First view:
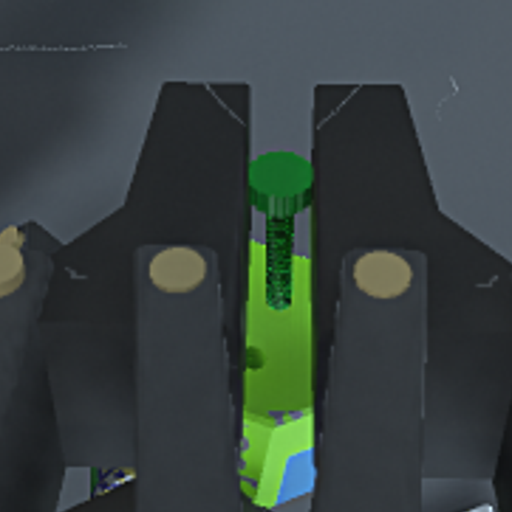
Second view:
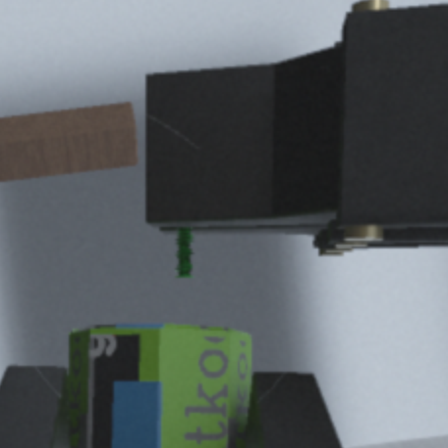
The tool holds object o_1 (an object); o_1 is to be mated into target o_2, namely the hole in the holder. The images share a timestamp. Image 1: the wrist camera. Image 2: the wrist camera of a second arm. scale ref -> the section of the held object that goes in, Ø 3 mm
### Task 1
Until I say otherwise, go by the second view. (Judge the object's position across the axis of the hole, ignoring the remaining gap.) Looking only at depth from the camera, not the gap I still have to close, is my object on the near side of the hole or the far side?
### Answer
It's on the far side.
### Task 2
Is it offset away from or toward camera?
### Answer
Away
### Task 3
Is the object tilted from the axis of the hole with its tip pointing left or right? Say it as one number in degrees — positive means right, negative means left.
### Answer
1
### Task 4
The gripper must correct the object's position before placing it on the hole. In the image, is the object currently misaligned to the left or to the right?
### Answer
To the left
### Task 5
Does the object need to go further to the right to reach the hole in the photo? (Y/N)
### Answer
Y
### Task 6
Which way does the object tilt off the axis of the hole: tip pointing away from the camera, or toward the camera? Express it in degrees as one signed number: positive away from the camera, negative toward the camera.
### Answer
8
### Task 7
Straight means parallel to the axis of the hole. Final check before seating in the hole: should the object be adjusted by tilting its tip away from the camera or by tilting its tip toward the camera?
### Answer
It should be adjusted by tilting its tip 8° toward the camera.
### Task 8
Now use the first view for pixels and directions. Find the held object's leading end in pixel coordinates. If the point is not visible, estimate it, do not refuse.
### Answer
(279,301)
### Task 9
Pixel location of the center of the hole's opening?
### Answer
(252,357)
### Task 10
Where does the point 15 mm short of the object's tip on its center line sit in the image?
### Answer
(280,207)
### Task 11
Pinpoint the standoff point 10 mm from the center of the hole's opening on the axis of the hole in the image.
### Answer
(264,303)
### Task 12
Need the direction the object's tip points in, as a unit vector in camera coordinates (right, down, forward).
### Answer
[0.03, 0.77, 0.63]
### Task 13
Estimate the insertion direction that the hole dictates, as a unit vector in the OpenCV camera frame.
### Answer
[-0.11, 0.76, 0.64]
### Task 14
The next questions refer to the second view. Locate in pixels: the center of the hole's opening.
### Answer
(192,331)
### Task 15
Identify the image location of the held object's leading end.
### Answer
(184,277)
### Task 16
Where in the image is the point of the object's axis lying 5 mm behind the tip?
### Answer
(184,245)
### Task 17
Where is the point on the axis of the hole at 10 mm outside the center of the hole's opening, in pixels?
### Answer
(194,267)
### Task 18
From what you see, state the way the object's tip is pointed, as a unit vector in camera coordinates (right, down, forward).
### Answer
[0.00, 0.99, 0.12]
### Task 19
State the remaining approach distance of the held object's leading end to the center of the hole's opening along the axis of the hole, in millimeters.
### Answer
8.7 mm
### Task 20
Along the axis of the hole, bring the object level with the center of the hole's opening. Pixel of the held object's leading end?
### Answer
(183,332)
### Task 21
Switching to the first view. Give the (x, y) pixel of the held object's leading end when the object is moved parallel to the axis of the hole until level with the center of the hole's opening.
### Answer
(268,348)
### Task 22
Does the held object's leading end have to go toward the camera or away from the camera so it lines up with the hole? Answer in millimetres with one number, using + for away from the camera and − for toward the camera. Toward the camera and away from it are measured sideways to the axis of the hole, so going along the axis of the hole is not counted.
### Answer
-1.9
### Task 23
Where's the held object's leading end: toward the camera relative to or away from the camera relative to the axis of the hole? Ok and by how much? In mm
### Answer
away, 1.9 mm
